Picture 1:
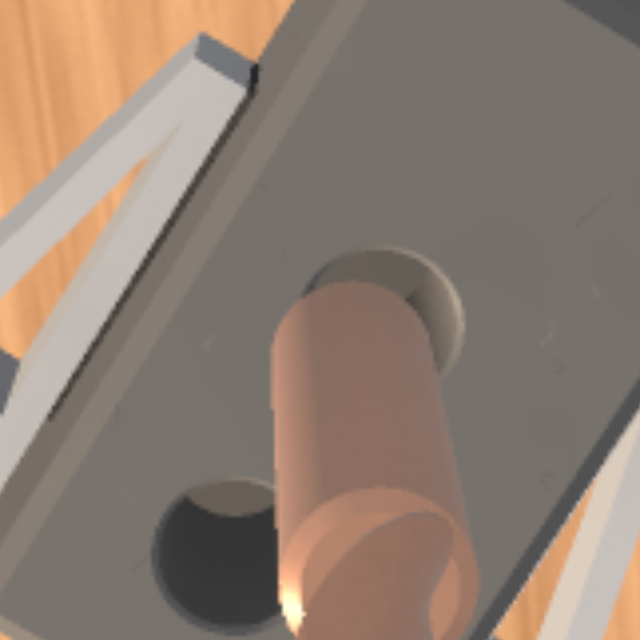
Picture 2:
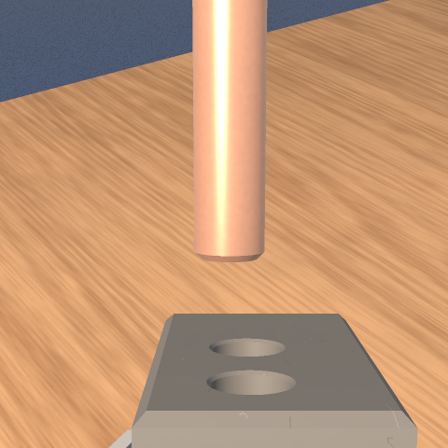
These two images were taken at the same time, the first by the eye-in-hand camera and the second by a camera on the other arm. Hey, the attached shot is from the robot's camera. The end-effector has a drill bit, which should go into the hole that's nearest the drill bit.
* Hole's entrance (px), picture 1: x=379, y=327
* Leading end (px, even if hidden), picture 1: x=351, y=355
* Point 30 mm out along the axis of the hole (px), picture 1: x=401, y=464
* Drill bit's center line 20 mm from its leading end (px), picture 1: x=362, y=450
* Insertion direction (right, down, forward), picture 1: [-0.02, -0.25, 0.97]
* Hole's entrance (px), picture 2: x=247, y=347
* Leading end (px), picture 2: x=229, y=258
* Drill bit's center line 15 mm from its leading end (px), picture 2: x=229, y=137
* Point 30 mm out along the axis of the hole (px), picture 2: x=248, y=109
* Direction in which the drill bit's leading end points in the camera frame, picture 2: [0.00, 0.97, 0.22]
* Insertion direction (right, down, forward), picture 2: [0.00, 0.97, 0.22]
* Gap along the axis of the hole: 11.6 mm
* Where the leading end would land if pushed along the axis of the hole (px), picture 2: x=229, y=347
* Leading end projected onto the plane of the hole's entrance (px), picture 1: x=345, y=308
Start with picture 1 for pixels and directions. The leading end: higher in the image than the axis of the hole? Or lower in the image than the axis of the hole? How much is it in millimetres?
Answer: 1.2 mm higher
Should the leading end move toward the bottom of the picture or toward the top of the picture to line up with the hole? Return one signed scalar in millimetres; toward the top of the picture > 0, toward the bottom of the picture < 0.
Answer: -1.2
